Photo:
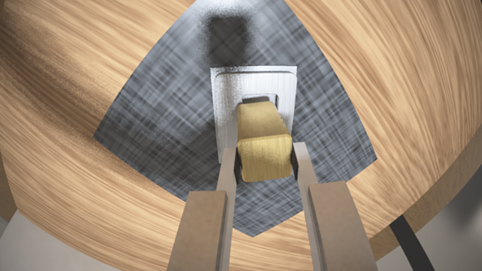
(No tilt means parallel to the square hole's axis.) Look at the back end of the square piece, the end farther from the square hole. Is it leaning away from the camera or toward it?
Toward it
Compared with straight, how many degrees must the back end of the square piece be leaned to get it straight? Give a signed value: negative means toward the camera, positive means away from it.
+6°
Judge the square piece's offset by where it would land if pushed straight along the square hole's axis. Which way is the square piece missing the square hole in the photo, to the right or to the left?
It's missing it to the left.
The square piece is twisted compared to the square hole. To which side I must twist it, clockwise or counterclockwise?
Clockwise
